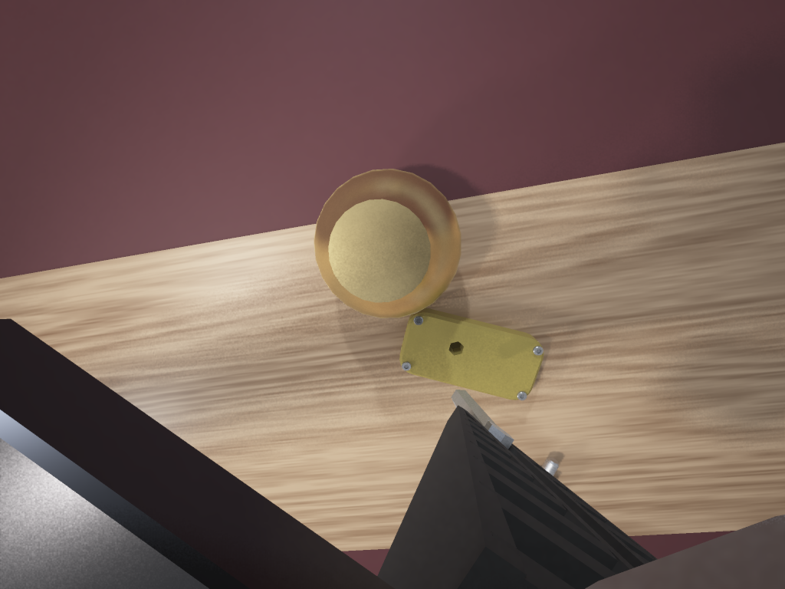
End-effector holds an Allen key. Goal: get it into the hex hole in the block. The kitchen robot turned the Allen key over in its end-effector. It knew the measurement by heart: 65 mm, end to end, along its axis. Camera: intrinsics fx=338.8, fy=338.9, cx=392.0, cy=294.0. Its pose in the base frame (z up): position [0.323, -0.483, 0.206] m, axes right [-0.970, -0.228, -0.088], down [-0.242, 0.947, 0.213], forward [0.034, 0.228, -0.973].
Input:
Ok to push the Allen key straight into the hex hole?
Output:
Not yet. Swing the Allen key's rear end 7 degrees to the left and 16 degrees further from the camera, pivoting on its leading end. Twist it 20 degrees anticlockwise, as seen from its rear end. Move the Allen key 4.0 mm to the right and 7.2 mm nearer to the camera. Then slide it straight in.

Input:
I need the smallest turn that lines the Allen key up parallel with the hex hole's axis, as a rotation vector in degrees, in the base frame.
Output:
[-17, -1, 0]

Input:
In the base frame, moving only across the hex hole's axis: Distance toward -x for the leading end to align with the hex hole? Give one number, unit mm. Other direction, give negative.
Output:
+0.2

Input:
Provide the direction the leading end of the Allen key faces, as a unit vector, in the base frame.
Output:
[-0.02, 0.30, -0.95]
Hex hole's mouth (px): [456, 348]
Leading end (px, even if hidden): [460, 397]
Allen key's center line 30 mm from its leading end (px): [472, 414]
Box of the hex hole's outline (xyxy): [448, 341, 463, 355]
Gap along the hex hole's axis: 43.8 mm
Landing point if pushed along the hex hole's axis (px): [452, 360]
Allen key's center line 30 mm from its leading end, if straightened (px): [468, 436]
